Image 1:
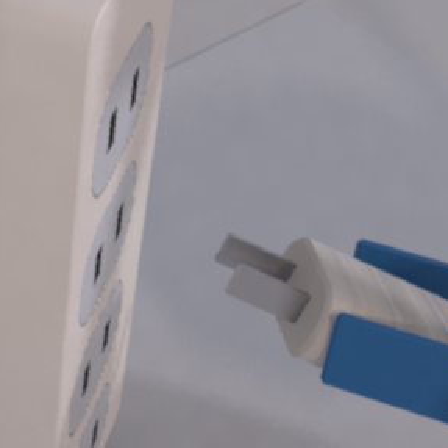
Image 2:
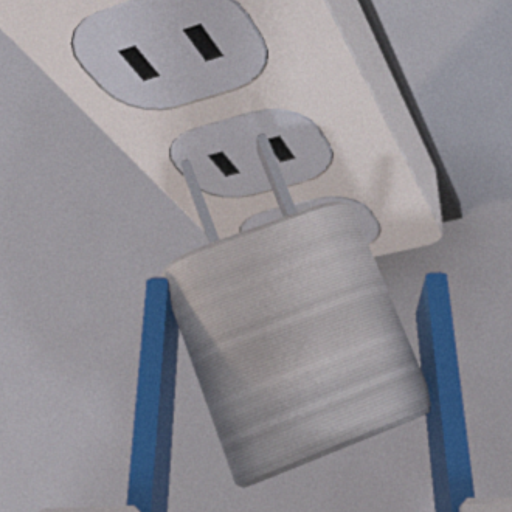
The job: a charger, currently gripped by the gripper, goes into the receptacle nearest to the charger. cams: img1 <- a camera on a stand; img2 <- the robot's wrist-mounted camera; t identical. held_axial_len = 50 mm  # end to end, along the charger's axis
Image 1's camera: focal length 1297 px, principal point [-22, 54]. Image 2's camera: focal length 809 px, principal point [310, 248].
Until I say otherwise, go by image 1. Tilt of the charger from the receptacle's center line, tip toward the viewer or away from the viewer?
Toward

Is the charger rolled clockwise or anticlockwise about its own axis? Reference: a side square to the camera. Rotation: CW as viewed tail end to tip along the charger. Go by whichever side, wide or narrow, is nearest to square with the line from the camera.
Anticlockwise

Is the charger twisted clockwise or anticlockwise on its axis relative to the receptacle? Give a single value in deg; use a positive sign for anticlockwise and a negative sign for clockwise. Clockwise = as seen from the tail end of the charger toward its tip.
-22

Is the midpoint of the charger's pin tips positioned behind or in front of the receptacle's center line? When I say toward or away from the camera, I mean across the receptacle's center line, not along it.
Behind

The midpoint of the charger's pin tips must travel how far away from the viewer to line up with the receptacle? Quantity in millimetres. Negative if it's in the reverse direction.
-9

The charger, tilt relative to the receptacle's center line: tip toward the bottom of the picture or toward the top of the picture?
Up

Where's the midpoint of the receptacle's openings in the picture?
[108, 242]

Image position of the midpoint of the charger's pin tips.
[226, 261]

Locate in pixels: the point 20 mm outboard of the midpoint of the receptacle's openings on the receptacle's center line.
[210, 274]

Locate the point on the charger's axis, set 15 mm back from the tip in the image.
[294, 292]

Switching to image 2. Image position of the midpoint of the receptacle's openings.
[171, 53]

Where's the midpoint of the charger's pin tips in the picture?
[223, 153]

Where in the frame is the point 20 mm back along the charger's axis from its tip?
[267, 266]

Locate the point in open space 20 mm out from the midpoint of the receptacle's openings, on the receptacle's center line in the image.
[163, 145]

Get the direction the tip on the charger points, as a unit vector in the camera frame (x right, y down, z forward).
[-0.37, -0.91, 0.21]

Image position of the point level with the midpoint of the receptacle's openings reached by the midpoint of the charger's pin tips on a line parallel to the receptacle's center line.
[226, 55]

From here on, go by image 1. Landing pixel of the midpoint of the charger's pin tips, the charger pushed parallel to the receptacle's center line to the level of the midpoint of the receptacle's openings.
[121, 229]
